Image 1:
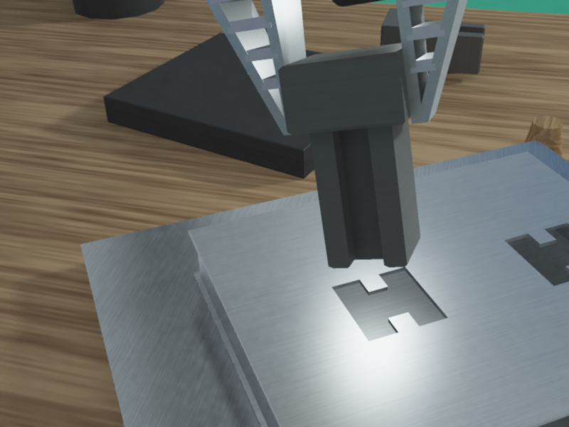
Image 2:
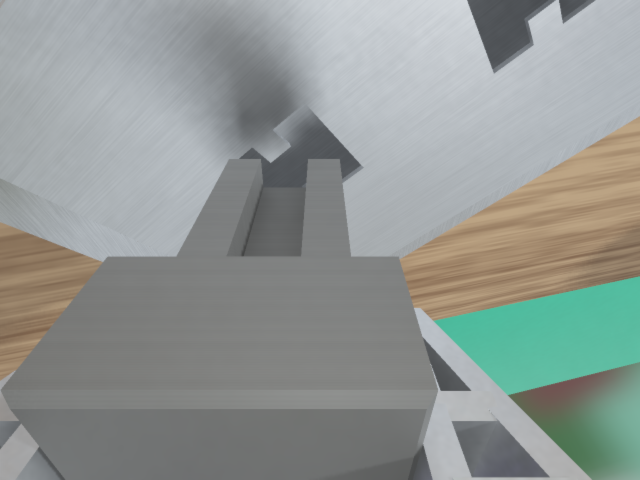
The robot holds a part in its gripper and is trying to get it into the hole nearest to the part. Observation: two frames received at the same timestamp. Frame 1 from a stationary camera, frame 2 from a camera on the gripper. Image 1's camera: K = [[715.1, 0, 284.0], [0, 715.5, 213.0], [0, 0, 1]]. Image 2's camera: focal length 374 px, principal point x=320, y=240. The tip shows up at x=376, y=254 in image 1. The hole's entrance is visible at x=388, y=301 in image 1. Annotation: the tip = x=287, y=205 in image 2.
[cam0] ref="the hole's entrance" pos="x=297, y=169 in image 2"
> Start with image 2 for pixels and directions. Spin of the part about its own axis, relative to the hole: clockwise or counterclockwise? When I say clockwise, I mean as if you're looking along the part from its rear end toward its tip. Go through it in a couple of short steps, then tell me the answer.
Across its tip, its midline runs from x=241, y=205 to x=333, y=205
Matched to the hole, that would run from x=254, y=229 to x=323, y=178
So it's rolled about 39° clockwise
Answer: Clockwise
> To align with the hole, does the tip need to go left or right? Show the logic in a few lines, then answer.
Tip at x=287, y=205, hole at x=297, y=169
Gap along the axis ≈ 16.8 mm
Pushed straight in, it lands at x=277, y=164
Its miss has a component of 17.4 px left
Scale that way ≈ 3.54 px/mm
Offset = 17.4 / 3.54 = 4.9 mm
Answer: Right
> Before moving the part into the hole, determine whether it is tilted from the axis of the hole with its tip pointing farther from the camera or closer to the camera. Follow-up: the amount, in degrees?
17 degrees farther
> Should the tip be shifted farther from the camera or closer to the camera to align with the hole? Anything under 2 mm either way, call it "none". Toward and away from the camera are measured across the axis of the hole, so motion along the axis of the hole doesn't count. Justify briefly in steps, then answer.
Image 2: tip at x=287, y=205, hole at x=297, y=169
Image 1: tip at x=376, y=254, hole at x=388, y=301
Let g be the gap along the axis, d the offset away from image 2's camera, and s the offset to the right in image 2
s ≈ -4.9 mm
In image 2 it looks 7.8 mm out along the axis: 0.63 g + 0.78 d + 0.03 s = 7.8
In image 1 it looks 14.9 mm out along the axis: 0.75 g - 0.66 d + 0.02 s = 14.9
Solving: g = 16.9 mm, d = -3.5 mm
Answer: Farther
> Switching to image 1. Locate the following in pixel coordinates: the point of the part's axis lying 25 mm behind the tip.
x=367, y=181
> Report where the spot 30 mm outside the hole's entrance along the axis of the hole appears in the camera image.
x=393, y=229
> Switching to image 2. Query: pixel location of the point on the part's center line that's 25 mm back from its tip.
x=278, y=266
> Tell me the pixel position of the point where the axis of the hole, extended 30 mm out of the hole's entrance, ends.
x=319, y=248
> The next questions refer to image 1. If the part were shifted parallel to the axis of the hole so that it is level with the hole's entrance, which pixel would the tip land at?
x=373, y=294
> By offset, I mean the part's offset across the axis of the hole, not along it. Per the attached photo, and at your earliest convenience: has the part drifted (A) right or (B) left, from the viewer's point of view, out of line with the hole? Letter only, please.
B
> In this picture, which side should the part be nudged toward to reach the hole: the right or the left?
It should be nudged toward the right.
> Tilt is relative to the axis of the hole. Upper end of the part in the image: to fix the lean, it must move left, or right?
right
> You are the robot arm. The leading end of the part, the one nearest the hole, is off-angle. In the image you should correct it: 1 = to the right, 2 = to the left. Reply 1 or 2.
2
